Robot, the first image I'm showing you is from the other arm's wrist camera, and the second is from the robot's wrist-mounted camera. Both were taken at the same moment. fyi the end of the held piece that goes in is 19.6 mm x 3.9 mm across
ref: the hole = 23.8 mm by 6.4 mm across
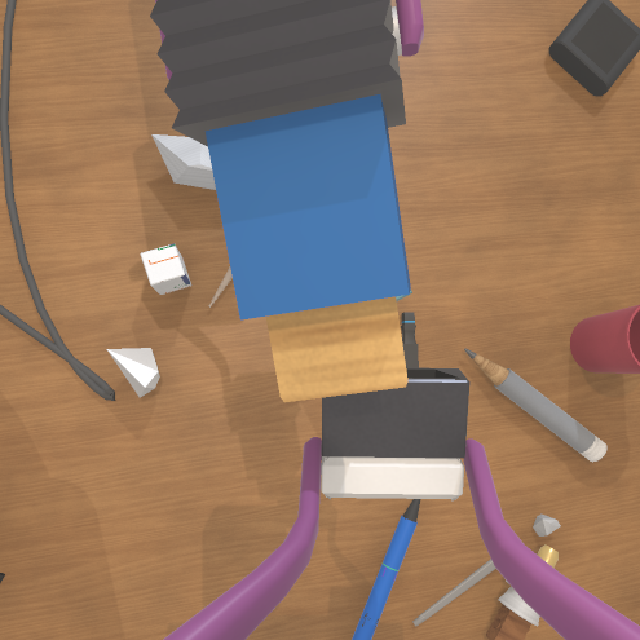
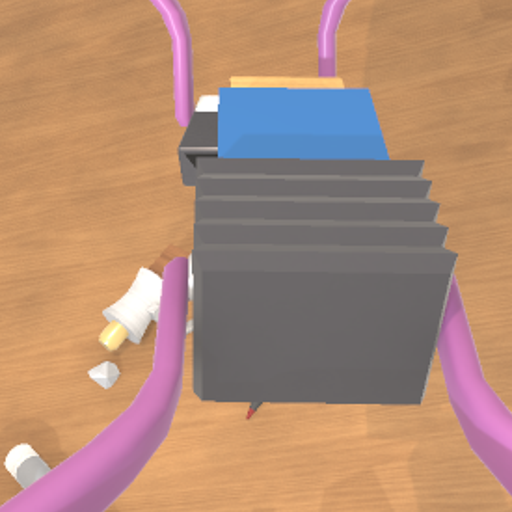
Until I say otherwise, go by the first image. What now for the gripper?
Tilt the held piece's rear end 10° right and 4° closer to the camera, pivoting on its leading end. Roll it 8° counterclockwise, as seen from its rear end. Move the held piece 8.1 mm right and 18.8 mm farther from the camera. Then slide it straight in.
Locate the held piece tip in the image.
(345, 392)
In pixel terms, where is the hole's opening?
(393, 373)
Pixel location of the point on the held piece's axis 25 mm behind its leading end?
(319, 228)
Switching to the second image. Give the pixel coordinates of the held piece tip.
(285, 85)
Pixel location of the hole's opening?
(245, 167)
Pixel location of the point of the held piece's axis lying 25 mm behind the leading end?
(295, 167)
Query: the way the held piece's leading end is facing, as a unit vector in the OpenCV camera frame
[0.02, -0.56, 0.83]
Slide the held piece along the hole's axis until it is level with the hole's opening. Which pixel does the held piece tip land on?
(286, 81)
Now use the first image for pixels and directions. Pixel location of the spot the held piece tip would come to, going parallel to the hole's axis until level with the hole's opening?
(345, 402)
